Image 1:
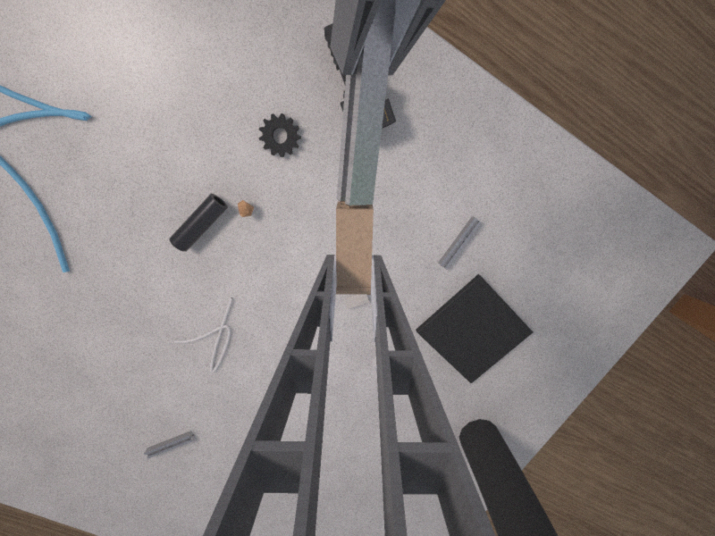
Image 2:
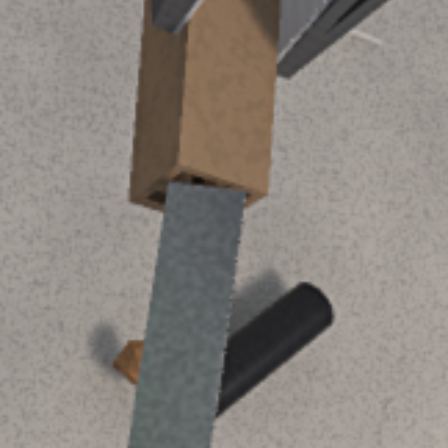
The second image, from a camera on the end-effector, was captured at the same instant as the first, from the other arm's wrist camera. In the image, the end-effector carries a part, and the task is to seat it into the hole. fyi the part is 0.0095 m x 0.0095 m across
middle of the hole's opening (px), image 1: (354, 205)
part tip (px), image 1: (354, 202)
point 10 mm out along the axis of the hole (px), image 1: (355, 177)
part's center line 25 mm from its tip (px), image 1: (361, 128)
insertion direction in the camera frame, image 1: [-0.02, 0.93, 0.38]
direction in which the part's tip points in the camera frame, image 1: [-0.10, 0.92, 0.38]
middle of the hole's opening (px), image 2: (197, 198)
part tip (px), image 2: (207, 202)
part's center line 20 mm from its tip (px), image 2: (184, 353)
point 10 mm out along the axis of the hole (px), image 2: (191, 273)
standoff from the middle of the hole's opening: 1.4 mm
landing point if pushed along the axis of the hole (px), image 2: (208, 191)
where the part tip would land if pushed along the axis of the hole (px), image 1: (354, 206)

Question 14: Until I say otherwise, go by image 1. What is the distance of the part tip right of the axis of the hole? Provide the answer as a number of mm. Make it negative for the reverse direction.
-0.2

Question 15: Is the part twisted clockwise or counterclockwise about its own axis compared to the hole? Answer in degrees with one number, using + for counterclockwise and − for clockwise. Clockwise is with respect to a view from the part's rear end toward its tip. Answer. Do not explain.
31

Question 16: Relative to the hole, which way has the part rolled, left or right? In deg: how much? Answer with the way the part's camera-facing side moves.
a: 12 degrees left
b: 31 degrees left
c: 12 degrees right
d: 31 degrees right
d

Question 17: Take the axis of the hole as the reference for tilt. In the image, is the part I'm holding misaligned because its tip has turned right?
No

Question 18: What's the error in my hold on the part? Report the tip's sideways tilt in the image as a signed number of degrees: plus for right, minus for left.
-5°

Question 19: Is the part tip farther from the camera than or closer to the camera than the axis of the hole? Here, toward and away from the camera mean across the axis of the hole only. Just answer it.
closer

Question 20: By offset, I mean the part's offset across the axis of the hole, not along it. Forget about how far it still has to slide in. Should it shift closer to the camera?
No
